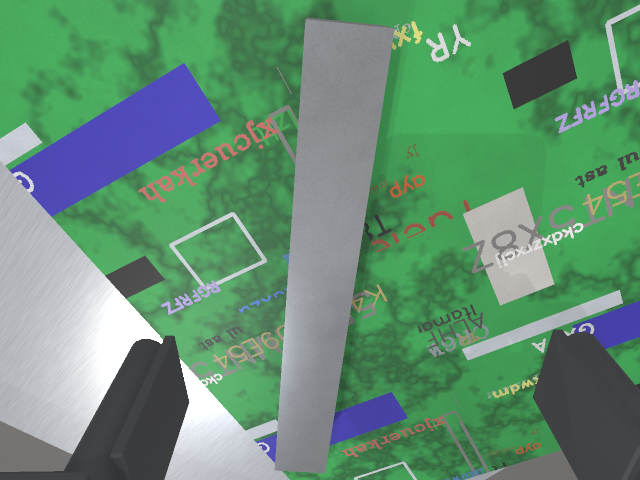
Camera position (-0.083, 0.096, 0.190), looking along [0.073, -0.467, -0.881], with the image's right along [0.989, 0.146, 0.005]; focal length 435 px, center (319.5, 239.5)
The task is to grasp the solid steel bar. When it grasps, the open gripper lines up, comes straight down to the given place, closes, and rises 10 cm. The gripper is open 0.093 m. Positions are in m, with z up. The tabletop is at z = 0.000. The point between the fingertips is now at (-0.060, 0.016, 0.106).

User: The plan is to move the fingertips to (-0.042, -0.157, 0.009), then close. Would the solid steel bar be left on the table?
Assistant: Yes

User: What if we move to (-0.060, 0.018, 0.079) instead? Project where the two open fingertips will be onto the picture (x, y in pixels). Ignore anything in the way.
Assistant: (206, 301) and (504, 297)

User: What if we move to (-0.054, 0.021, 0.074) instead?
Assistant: (228, 286) and (519, 282)
